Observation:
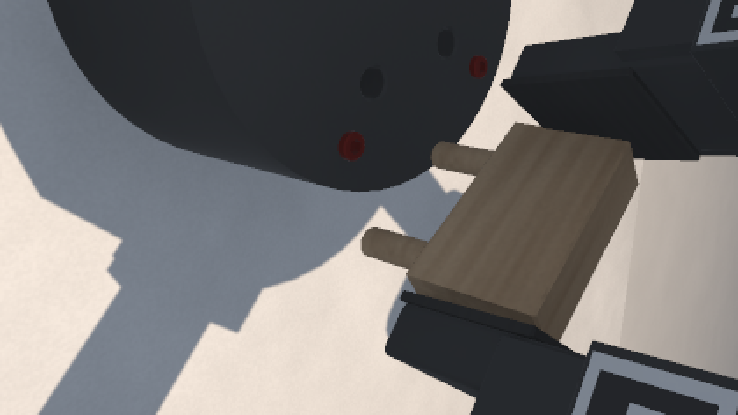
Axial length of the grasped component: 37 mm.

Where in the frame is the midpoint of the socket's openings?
(413, 62)
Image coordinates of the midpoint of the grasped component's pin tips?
(405, 195)
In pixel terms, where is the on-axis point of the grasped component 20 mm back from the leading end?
(498, 218)
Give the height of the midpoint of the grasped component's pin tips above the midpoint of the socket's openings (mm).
6
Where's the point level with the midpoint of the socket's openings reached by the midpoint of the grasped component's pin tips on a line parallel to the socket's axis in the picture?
(382, 189)
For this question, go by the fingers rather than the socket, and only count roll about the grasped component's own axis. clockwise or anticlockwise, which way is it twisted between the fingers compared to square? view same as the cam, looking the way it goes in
clockwise
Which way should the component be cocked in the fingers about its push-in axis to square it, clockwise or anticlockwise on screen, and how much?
anticlockwise, 16.6°
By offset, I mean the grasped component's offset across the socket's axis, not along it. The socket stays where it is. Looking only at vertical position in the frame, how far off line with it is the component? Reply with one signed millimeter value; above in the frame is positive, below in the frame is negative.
-24 mm
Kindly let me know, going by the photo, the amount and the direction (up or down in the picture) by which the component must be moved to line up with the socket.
Up, 24 mm
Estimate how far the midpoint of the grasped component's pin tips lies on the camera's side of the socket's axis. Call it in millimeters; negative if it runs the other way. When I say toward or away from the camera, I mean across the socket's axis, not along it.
+2
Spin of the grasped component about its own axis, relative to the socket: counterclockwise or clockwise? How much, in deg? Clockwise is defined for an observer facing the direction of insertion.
16.0° counterclockwise
